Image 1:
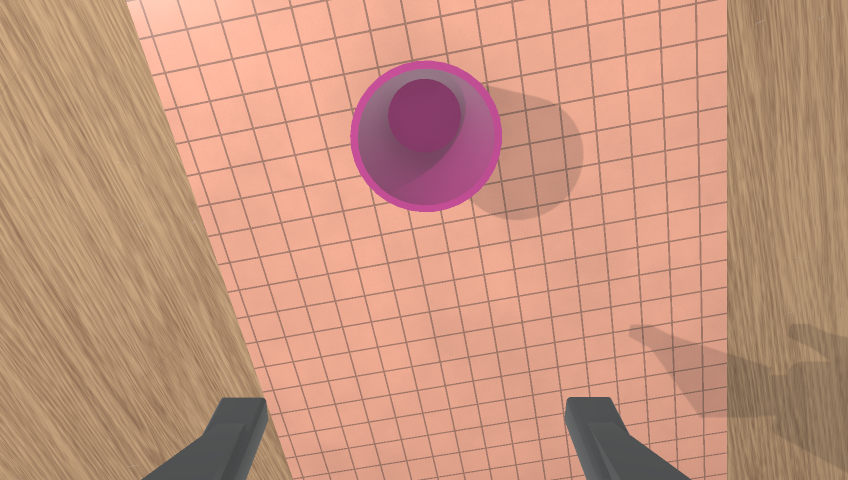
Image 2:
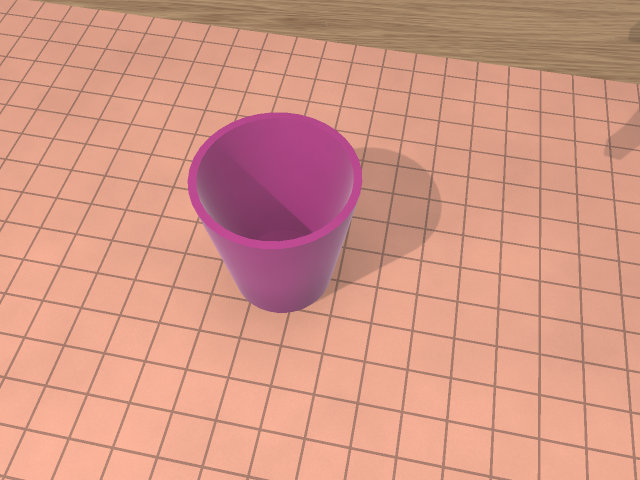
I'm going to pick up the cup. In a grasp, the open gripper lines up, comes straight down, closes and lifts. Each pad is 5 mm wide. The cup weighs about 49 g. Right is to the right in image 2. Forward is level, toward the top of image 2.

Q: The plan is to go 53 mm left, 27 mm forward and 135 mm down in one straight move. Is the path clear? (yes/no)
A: yes
